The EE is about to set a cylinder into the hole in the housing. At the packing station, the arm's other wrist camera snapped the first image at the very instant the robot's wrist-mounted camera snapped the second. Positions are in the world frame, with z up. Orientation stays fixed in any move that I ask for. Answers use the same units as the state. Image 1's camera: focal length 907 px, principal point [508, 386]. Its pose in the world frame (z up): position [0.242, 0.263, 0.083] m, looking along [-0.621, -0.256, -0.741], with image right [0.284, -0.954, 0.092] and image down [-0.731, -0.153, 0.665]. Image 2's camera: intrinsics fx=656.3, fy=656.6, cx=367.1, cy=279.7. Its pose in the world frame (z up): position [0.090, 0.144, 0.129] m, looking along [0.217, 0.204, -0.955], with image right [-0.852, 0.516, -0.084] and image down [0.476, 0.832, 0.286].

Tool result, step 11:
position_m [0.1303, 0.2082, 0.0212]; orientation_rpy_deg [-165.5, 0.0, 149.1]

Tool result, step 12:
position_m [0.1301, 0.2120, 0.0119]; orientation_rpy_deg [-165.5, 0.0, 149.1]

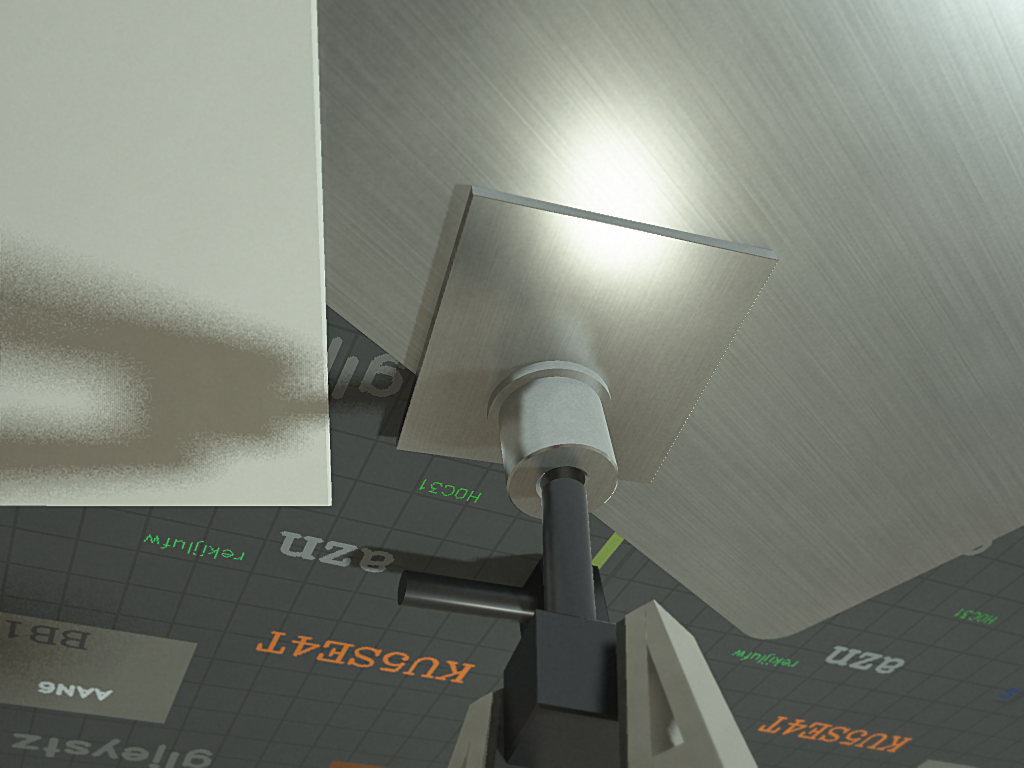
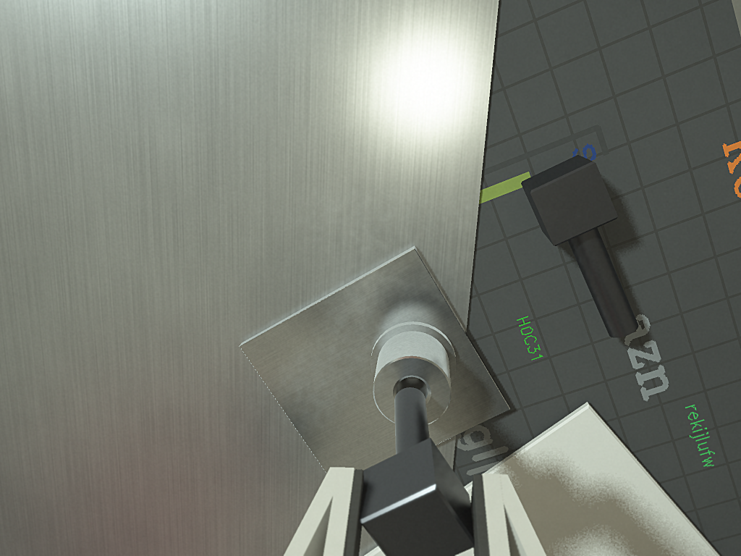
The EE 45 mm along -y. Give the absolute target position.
[0.1301, 0.1670, 0.0119]

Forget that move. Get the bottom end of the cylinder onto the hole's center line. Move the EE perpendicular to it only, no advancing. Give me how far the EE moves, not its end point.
[-0.0008, -0.0005, 0.0000]

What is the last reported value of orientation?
[-165.5, 0.0, 149.1]
